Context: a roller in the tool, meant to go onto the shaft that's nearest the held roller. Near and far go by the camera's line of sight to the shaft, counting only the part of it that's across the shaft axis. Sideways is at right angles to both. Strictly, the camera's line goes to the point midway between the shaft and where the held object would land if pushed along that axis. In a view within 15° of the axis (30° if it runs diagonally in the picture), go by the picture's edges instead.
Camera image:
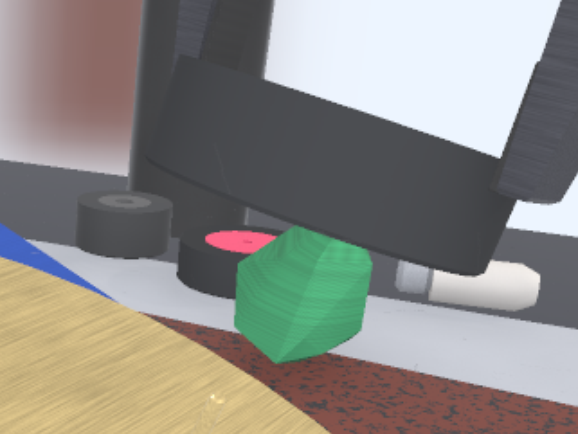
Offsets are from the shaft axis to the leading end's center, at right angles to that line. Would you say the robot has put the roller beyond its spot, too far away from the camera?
Yes

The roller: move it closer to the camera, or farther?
Closer

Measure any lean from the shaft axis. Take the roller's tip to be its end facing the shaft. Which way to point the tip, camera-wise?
Away from the camera.

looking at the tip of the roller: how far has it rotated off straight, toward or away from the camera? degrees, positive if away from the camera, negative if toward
-16°

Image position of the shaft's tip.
[219, 396]

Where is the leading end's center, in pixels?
[308, 214]

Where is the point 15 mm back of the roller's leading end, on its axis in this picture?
[343, 126]

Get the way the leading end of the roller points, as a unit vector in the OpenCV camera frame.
[-0.31, 0.92, 0.26]

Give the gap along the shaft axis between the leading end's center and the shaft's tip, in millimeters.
37.4 mm

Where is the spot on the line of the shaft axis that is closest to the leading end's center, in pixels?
[307, 217]

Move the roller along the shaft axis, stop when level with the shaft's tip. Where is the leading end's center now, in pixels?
[220, 391]

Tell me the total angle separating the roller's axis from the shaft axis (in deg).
16 deg
